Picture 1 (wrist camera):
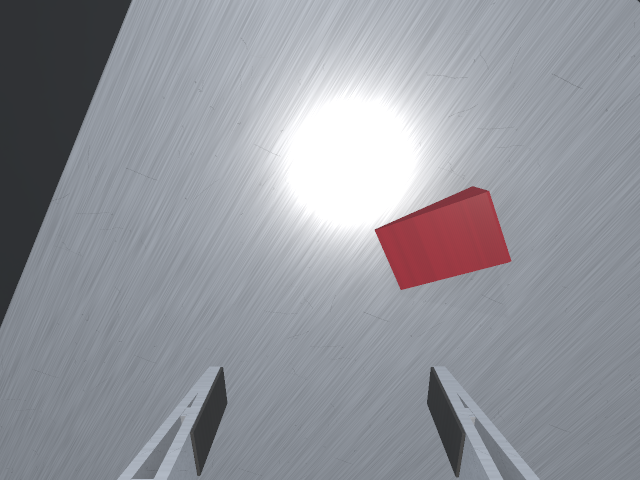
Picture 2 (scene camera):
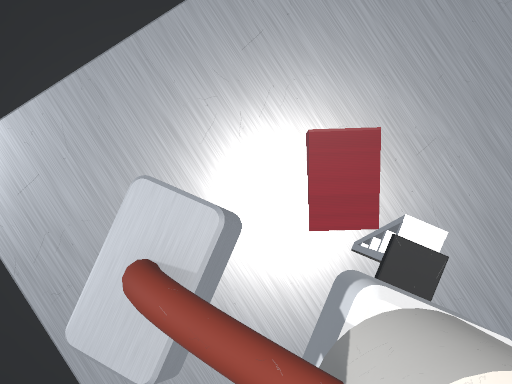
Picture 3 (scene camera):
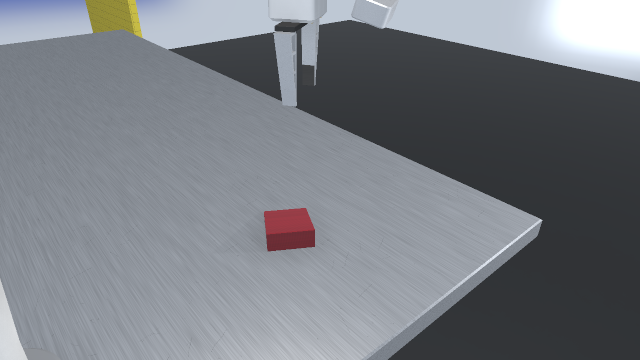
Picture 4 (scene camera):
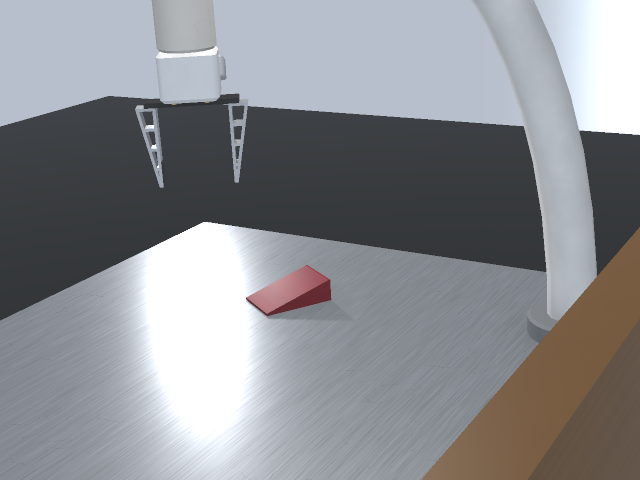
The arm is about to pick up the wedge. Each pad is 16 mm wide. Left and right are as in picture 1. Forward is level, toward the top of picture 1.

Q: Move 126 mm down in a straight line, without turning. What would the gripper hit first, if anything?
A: Nothing
